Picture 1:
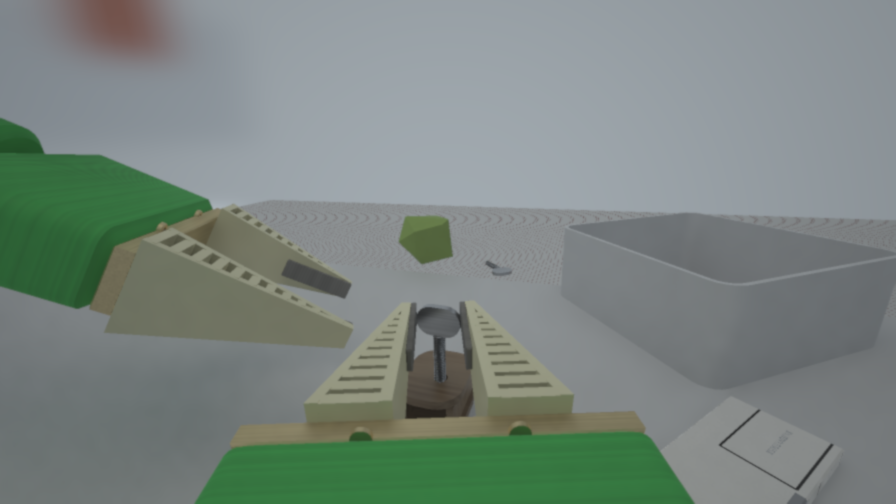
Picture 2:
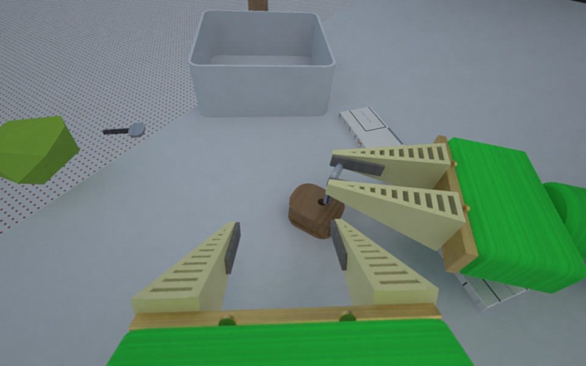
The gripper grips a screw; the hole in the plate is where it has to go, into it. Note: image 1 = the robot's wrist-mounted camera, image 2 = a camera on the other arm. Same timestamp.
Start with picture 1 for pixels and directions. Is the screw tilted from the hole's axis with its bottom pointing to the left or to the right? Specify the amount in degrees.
left, 1 degree
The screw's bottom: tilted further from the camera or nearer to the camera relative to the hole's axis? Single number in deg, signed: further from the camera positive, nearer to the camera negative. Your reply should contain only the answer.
3
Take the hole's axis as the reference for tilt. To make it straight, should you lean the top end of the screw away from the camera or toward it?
away
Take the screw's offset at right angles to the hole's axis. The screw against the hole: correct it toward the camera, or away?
away
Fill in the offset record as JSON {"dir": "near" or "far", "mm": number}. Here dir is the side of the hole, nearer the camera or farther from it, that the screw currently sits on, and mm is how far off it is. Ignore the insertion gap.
{"dir": "near", "mm": 3}
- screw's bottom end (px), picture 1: (440, 379)
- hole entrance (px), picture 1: (441, 377)
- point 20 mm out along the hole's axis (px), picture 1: (439, 335)
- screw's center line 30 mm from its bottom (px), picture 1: (438, 315)
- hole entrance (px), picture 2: (322, 201)
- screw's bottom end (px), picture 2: (326, 201)
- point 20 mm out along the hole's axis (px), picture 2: (326, 183)
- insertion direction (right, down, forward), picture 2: [-0.05, 0.65, 0.76]
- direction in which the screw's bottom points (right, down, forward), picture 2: [-0.11, 0.65, 0.75]
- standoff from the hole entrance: 1 mm
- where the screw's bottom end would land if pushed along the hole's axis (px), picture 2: (326, 203)
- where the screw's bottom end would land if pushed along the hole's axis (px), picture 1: (440, 381)
